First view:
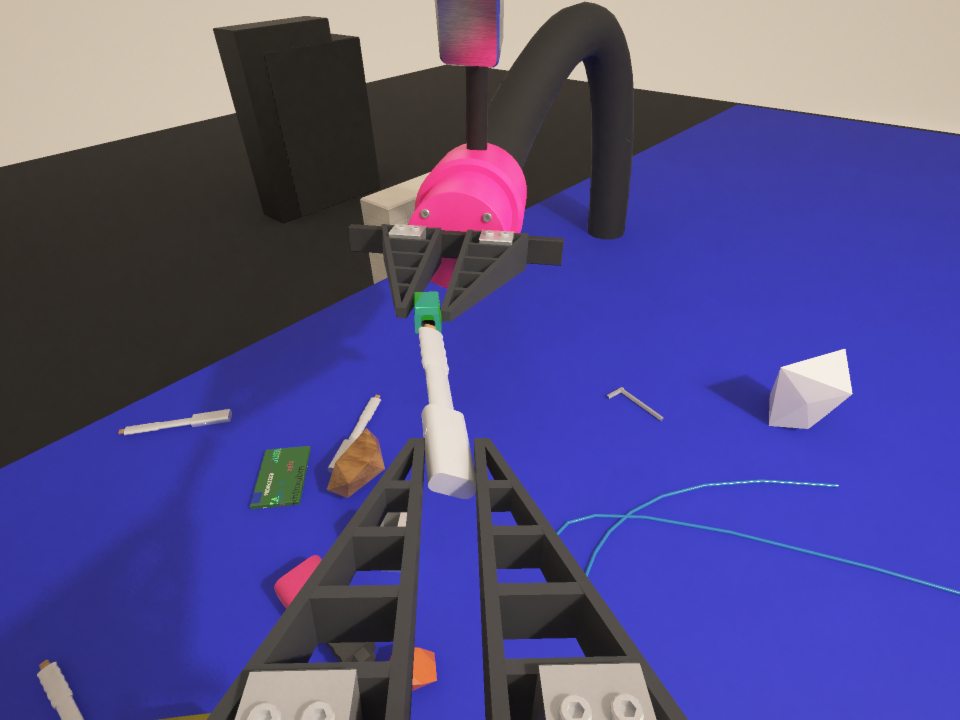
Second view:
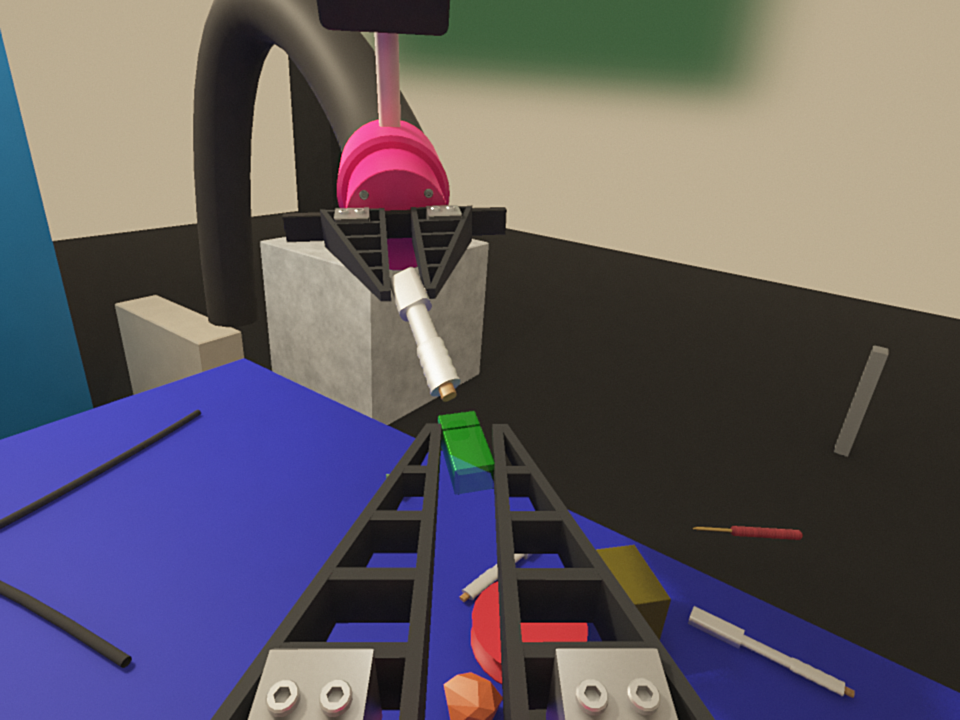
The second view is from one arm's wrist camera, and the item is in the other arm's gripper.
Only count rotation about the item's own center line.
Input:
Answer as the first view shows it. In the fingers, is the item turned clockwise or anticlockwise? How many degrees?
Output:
24 degrees clockwise
